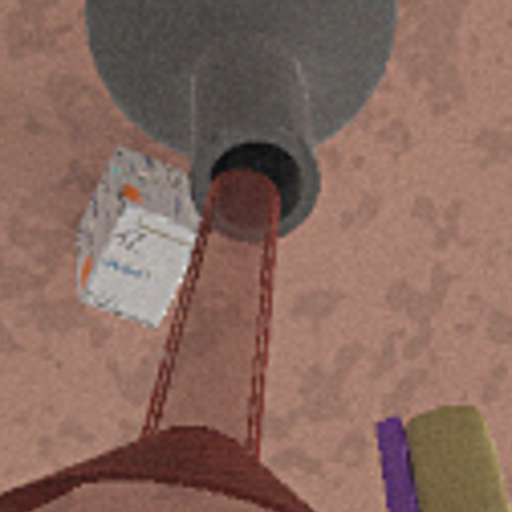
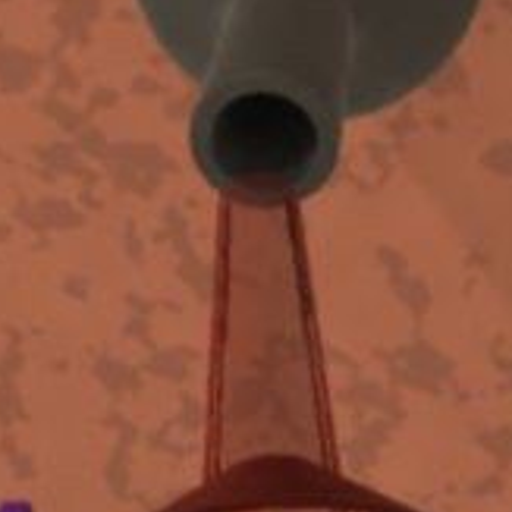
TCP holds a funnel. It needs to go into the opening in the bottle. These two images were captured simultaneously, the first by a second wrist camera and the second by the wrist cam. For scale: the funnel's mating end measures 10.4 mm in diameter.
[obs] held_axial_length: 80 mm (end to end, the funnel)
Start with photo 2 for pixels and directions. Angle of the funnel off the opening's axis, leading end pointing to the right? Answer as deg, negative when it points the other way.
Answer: -6.8

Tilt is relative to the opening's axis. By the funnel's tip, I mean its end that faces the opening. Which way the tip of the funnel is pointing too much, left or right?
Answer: It points too much to the left.

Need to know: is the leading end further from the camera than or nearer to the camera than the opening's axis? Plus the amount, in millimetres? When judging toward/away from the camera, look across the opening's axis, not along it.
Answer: 3 mm further

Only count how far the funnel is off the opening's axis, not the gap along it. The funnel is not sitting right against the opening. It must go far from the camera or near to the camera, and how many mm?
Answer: Near to the camera, by 3 mm.

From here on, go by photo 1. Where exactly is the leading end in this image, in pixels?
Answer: (243, 202)

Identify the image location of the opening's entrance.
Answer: (255, 185)

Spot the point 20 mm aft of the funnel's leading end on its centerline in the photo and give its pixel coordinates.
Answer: (226, 297)

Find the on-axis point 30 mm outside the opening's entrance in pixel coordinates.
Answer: (265, 312)

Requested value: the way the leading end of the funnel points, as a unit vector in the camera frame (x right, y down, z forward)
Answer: [0.09, -0.45, 0.89]

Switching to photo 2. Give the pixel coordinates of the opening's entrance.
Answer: (264, 142)

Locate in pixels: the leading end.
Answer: (259, 210)

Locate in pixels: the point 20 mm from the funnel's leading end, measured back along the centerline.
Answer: (264, 314)

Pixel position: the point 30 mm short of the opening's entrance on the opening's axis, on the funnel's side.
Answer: (230, 285)

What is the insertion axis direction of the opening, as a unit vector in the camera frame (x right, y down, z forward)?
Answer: [0.03, -0.41, 0.91]

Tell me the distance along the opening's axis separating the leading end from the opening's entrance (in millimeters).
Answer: 10

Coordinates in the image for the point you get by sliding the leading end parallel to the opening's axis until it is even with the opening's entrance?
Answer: (268, 168)

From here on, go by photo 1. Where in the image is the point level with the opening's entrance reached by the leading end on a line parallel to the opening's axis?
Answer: (241, 166)
